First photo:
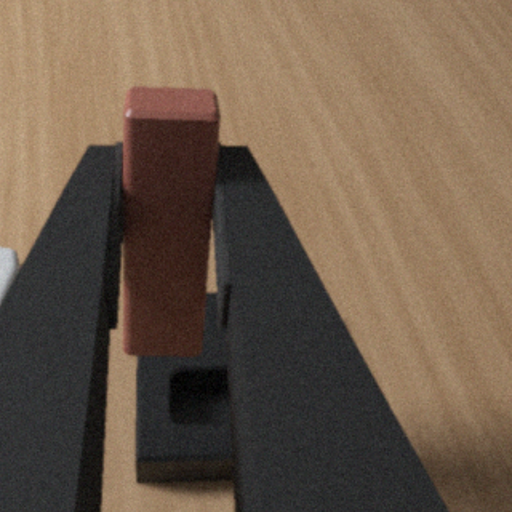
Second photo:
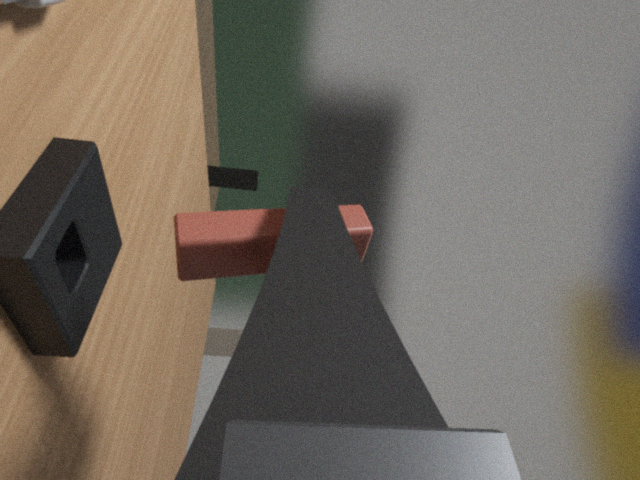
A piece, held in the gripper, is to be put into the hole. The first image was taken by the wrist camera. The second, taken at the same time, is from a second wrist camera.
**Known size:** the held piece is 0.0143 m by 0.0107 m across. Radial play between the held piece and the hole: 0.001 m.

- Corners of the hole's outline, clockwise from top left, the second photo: (75,217), (90,260), (72,298), (54,255)

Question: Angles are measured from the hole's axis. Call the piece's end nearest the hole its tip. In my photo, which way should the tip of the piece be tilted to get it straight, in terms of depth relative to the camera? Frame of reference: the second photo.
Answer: Away from the camera

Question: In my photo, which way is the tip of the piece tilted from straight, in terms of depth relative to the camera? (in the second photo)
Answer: Toward the camera

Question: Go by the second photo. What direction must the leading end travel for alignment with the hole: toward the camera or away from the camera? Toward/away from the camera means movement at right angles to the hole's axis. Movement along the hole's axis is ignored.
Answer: Away

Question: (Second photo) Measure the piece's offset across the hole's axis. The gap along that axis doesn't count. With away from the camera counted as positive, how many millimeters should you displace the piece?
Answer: 9.3 mm
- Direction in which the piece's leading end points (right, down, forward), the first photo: [-0.05, 0.86, 0.51]
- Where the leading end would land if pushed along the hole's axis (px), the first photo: (163,407)
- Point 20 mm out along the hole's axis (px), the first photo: (213,343)
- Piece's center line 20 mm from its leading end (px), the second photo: (259,242)

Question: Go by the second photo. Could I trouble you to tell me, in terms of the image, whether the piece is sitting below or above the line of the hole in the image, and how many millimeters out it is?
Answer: Above, 4.5 mm

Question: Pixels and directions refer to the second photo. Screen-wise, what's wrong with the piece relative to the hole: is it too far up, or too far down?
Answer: It's too far up on the screen.
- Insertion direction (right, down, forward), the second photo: [-0.99, -0.09, -0.11]

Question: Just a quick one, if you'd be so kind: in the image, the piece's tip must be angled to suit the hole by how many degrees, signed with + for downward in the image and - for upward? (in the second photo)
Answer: -10°

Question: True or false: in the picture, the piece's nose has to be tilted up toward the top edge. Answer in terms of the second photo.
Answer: True

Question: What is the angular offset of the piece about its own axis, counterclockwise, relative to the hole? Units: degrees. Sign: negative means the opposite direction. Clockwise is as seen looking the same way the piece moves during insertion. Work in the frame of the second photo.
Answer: -1
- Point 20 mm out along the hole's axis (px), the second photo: (156,264)
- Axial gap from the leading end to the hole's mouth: 26.2 mm
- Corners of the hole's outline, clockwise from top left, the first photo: (171,369), (244,367), (249,421), (172,423)
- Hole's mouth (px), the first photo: (209,394)
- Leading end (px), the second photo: (175,248)
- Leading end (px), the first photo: (162,338)
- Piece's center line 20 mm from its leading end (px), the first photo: (166,250)
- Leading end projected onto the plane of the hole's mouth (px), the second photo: (58,237)
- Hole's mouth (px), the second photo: (74,258)

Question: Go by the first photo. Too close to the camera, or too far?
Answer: Too close.

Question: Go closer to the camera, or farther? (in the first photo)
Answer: Farther.
